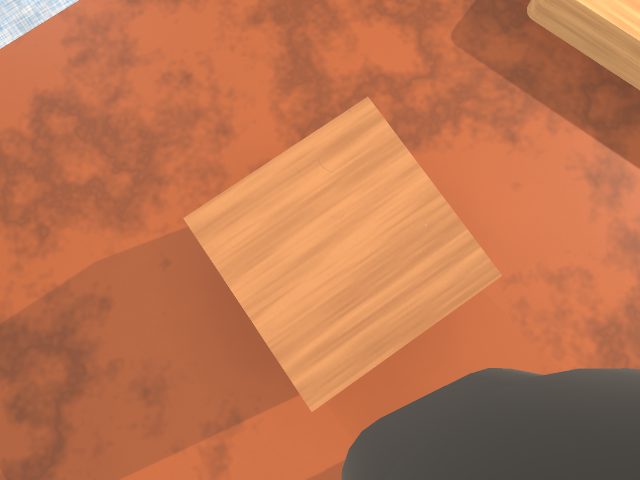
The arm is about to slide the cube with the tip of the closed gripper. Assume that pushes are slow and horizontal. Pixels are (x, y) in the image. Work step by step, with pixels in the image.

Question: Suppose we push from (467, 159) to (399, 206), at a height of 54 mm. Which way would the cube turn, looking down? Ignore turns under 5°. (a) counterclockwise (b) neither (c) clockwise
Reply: Center of mass: (337, 261)
Looking along the push, its line passes 1 mm right of the center of mass.
That leaves almost no lever to turn it.
Answer: b
